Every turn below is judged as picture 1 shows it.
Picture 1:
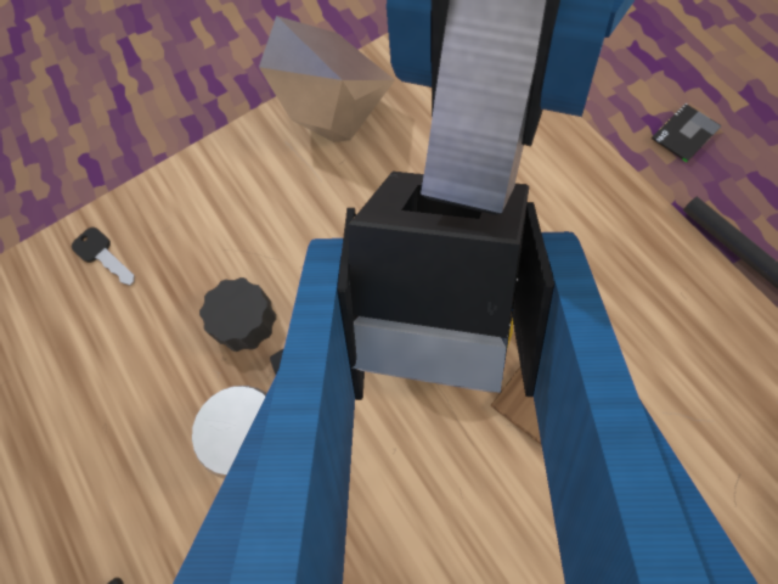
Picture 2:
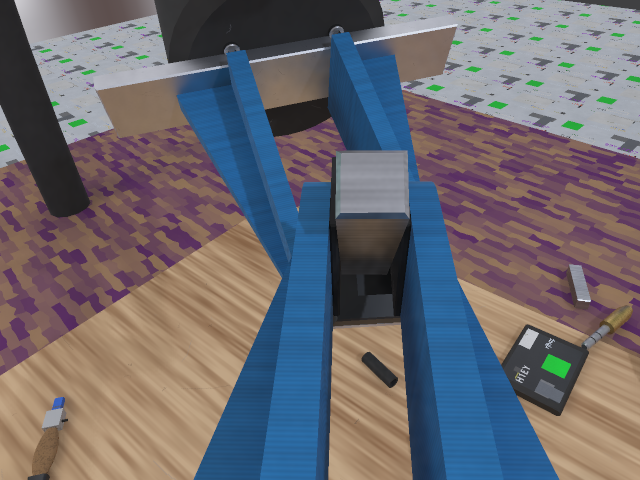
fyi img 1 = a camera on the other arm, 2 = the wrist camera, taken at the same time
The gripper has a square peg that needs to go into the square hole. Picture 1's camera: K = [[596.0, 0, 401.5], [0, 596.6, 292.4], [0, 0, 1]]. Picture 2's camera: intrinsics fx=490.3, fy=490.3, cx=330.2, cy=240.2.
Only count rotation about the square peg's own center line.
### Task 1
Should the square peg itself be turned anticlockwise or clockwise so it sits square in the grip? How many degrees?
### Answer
0°
